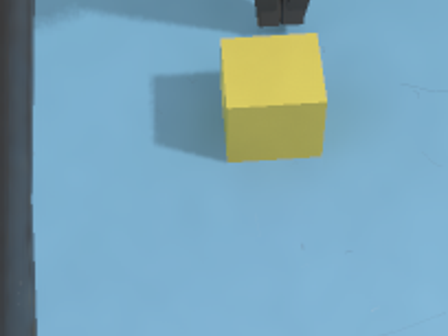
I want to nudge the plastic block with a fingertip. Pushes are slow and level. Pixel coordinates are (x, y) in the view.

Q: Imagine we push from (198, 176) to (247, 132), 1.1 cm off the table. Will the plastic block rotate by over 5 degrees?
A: No
